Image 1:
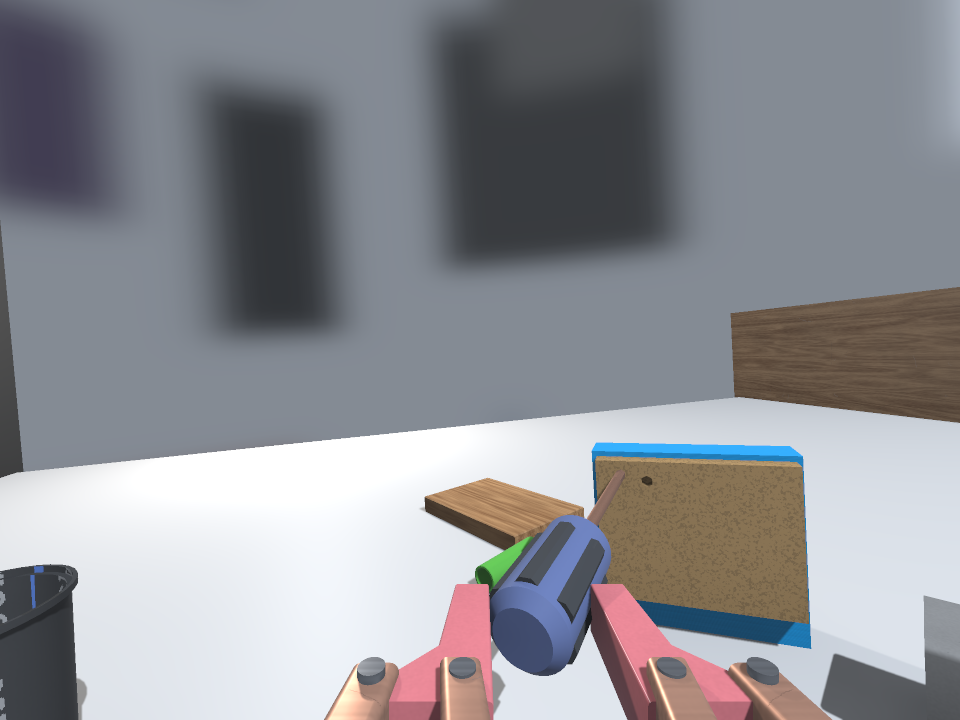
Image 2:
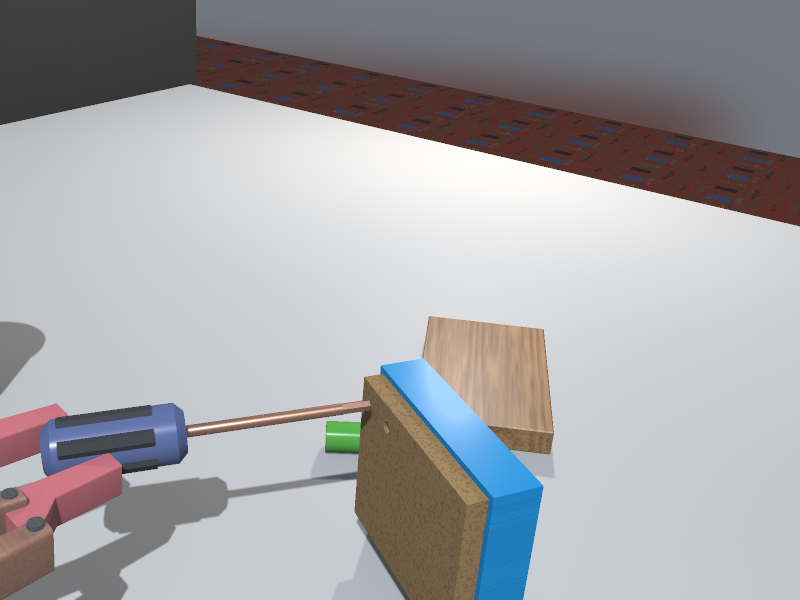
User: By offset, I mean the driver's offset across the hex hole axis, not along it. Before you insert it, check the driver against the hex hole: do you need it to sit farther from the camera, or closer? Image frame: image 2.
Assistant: Closer
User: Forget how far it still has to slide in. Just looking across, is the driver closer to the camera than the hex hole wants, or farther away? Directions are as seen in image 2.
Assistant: farther away
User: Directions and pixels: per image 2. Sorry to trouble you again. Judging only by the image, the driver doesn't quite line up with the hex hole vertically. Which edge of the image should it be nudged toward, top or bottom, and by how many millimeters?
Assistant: Bottom, 8.7 mm
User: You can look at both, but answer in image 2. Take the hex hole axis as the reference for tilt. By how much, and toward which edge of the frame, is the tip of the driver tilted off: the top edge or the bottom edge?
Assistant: 2.1° toward the bottom edge
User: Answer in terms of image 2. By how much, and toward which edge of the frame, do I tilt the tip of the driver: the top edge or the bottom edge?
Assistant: 2.1° toward the top edge
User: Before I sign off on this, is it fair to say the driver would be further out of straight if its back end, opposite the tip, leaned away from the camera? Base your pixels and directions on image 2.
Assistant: Yes
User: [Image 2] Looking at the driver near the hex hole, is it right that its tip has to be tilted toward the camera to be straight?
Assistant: No
